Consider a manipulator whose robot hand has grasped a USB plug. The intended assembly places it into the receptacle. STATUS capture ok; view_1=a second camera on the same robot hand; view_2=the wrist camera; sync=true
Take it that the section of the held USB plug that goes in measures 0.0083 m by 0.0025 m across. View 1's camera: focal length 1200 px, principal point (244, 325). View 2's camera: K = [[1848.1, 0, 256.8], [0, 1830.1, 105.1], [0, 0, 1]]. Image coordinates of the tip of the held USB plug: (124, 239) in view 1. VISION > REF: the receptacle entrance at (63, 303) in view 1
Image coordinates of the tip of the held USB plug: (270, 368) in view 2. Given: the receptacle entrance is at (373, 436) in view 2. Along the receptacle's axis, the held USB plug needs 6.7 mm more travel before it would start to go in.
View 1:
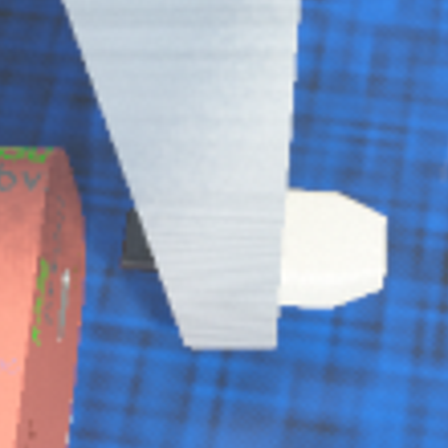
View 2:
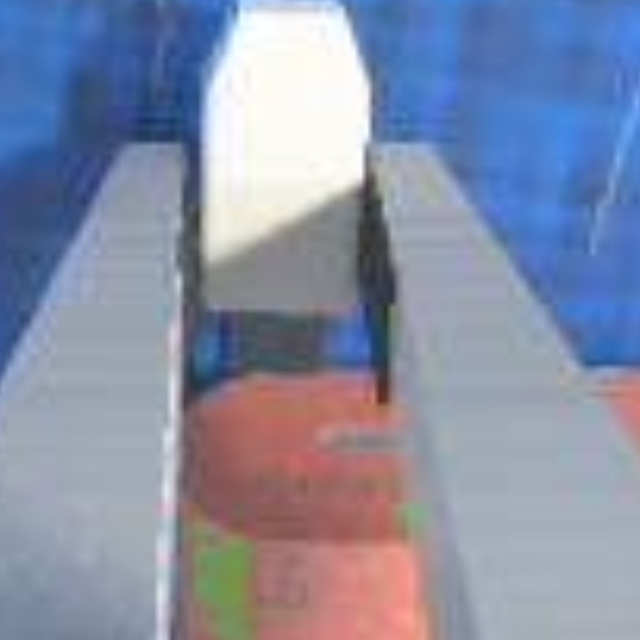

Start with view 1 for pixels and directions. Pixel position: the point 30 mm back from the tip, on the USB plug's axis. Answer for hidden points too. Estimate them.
(373, 252)
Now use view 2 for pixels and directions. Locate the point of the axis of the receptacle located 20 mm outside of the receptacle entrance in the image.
(380, 216)
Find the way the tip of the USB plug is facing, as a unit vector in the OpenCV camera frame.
[-0.04, 0.94, 0.34]
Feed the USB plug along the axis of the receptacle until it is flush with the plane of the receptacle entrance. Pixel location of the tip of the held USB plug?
(270, 439)
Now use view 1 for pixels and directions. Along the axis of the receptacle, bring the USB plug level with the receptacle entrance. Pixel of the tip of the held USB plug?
(70, 238)
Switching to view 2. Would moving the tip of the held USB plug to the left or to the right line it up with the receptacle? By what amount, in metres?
right, 0.0086 m
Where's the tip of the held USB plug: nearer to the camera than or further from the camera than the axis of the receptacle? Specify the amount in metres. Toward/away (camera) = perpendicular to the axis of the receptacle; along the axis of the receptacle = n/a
nearer, 0.0009 m
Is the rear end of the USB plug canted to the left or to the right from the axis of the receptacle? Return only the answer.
right
